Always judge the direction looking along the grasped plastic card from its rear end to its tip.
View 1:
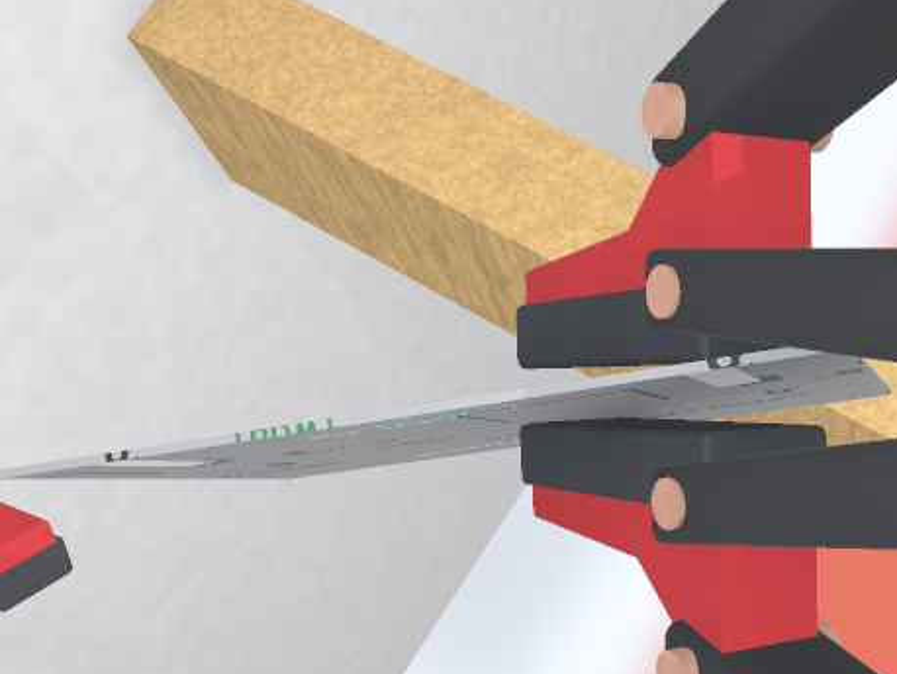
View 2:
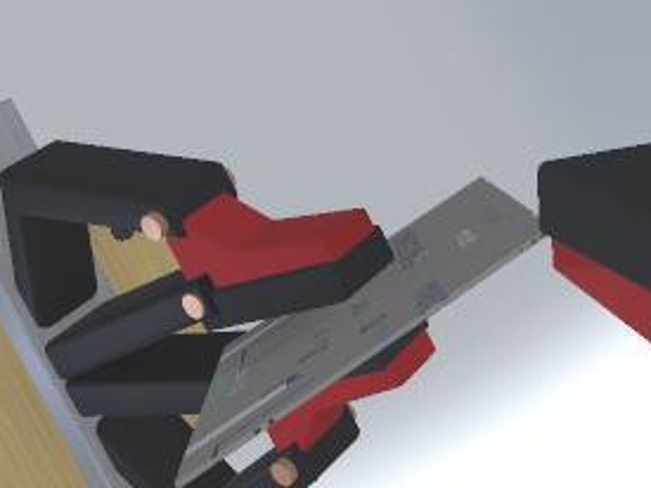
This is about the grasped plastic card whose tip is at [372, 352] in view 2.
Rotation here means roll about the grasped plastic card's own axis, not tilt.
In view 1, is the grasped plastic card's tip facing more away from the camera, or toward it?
Away
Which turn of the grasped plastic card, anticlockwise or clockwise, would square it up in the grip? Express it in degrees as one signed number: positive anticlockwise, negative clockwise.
6
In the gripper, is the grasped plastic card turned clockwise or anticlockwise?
Clockwise
